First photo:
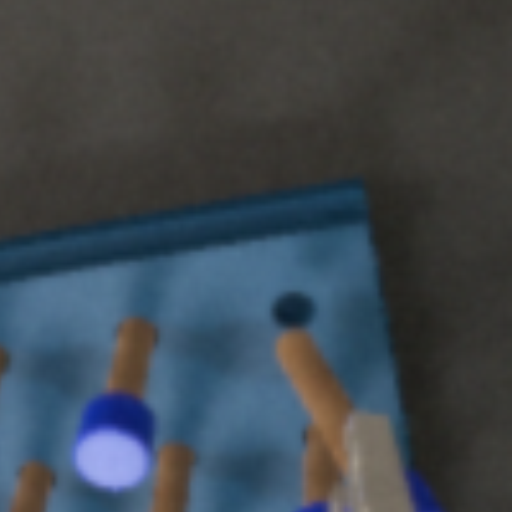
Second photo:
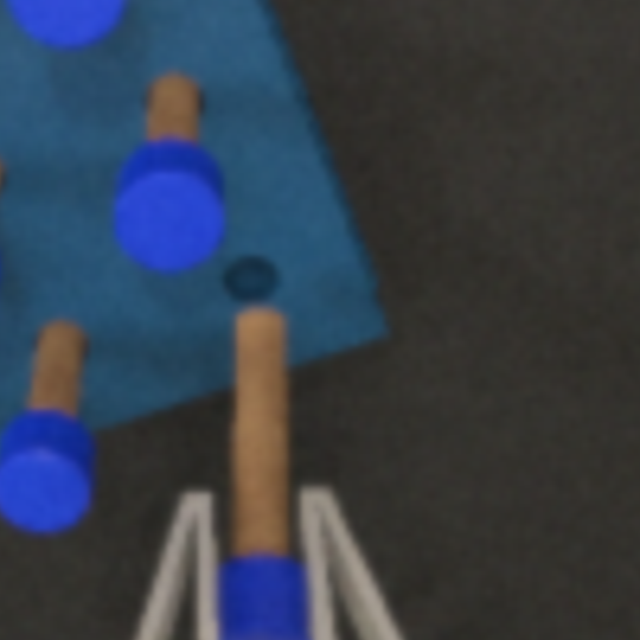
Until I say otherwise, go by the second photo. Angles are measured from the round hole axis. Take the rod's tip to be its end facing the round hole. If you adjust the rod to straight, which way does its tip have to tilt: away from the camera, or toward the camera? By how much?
Away from the camera, 22 degrees
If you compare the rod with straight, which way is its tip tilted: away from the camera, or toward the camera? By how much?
Toward the camera, 22 degrees
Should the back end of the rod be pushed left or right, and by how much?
Right, 3°
